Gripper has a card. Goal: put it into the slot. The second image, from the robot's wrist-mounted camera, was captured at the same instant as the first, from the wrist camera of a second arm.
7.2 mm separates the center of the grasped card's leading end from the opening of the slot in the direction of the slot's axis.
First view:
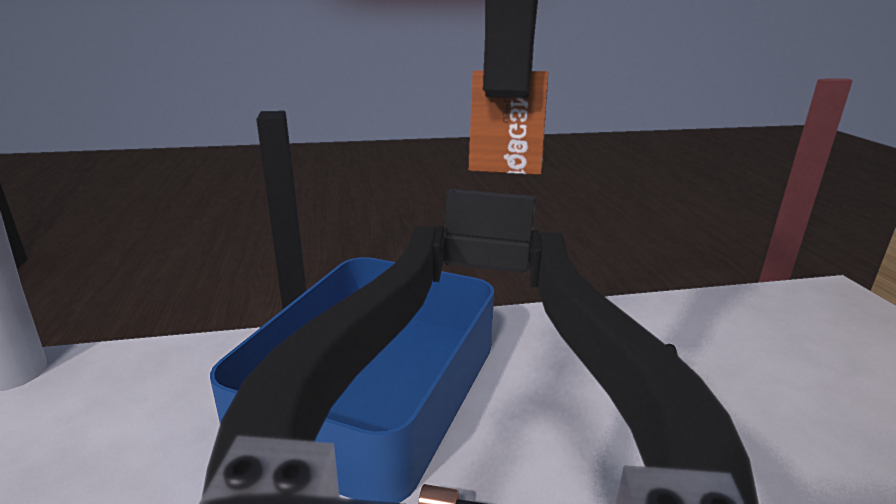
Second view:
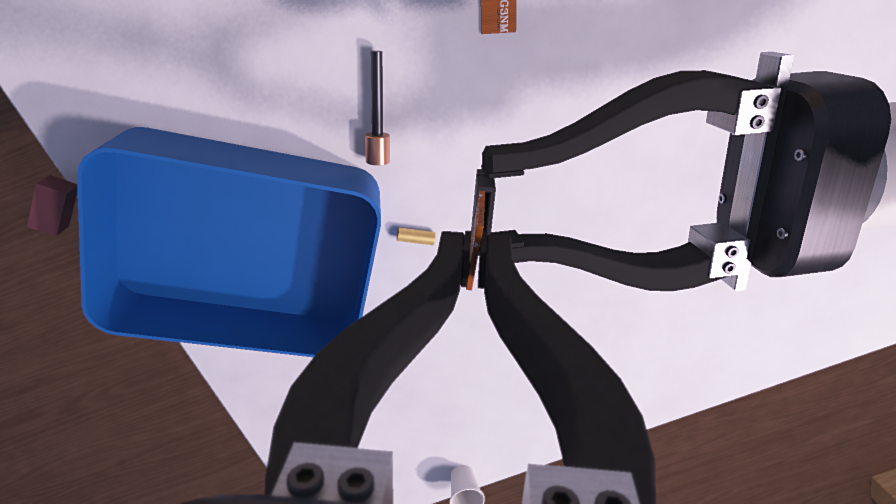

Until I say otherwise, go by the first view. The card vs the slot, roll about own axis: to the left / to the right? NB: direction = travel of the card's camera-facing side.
left
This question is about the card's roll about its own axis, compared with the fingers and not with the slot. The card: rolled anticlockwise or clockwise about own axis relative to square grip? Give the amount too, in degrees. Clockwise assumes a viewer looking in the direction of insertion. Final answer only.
5 degrees clockwise
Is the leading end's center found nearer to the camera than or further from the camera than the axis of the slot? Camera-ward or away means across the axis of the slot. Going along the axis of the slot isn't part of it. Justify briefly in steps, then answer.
The first view: leading end at (504, 172), slot at (491, 194)
The second view: leading end at (477, 220), slot at (483, 222)
Let g be the gap along the axis, d the offset away from the first view's camera, and s the offset to the right in the first view
s ≈ 3.9 mm
In the first view it looks 7.5 mm out along the axis: 0.98 g + 0.18 d = 7.5
In the second view it looks -2.2 mm across the axis (right is positive): -1.0 d + 0.05 s = -2.2
Solving: g = 7.2 mm, d = 2.4 mm
Answer: further
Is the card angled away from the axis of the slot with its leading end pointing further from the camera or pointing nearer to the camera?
nearer
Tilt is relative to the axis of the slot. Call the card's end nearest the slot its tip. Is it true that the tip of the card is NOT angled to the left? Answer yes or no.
yes
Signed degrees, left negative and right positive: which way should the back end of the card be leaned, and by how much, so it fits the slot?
+2°
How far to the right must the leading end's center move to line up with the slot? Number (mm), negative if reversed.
-3.9
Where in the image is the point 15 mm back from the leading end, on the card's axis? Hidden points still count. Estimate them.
(507, 125)
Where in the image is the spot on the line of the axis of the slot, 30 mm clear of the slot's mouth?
(498, 100)
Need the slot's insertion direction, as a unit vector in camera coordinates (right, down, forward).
[-0.05, 0.96, 0.29]
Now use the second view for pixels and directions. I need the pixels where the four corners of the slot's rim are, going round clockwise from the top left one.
(482, 192), (489, 193), (483, 251), (476, 250)
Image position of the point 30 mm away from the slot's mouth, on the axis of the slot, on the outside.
(485, 255)
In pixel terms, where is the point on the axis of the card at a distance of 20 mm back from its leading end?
(475, 243)
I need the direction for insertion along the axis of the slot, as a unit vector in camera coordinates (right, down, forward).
[0.04, -0.42, 0.91]
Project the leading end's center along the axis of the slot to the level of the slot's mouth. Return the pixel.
(476, 213)
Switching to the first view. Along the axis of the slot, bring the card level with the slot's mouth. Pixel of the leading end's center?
(502, 193)
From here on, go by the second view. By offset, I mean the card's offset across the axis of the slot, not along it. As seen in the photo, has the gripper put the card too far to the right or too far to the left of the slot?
It has put it too far to the left.
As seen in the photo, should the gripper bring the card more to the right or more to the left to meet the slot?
It should bring it more to the right.
